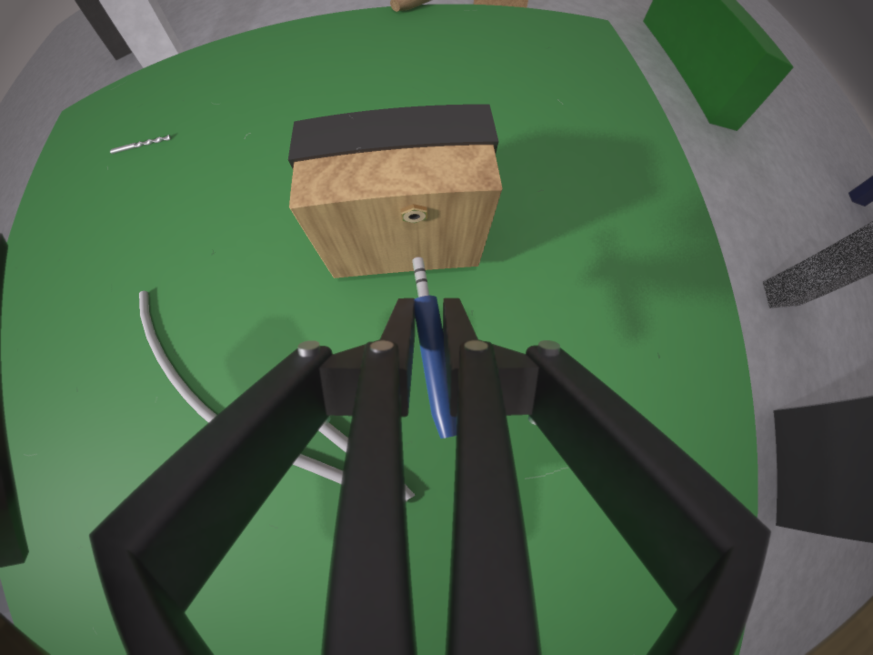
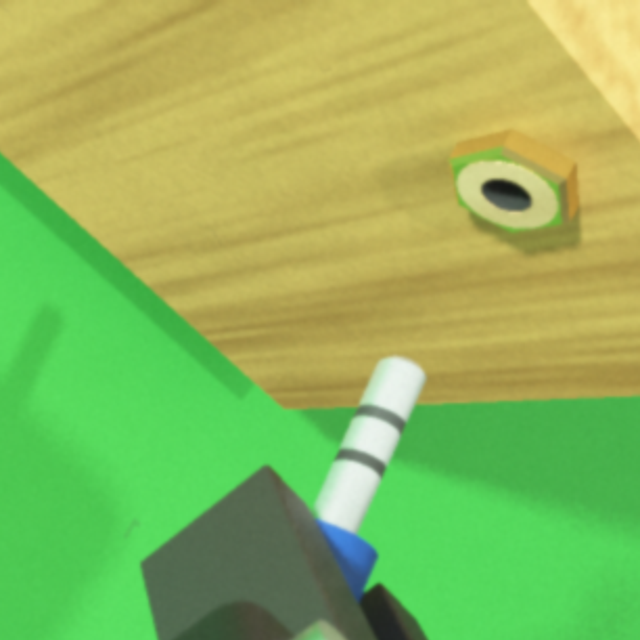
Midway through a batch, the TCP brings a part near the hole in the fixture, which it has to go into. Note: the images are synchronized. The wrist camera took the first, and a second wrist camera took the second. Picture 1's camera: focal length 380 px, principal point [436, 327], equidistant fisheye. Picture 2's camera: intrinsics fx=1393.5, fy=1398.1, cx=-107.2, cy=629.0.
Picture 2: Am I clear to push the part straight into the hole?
No. Swing the part's rear end 5° left, pivoting on its tip. Shift the part 0.1 cm right and 0.1 cm to the near side. Then slide it straight in.
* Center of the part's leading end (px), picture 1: [417, 258]
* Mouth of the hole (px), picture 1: [414, 216]
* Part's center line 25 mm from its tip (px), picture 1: [430, 335]
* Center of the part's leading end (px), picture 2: [404, 365]
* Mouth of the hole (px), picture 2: [506, 195]
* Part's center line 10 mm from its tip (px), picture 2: [349, 488]
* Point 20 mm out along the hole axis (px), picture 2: [379, 425]
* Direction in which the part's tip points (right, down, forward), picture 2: [0.43, -0.90, 0.11]
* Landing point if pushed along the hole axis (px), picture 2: [497, 197]
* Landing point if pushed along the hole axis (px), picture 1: [414, 217]

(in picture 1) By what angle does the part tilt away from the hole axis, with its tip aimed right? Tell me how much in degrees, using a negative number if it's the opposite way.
-5

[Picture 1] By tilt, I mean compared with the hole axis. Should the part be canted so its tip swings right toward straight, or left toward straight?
Right
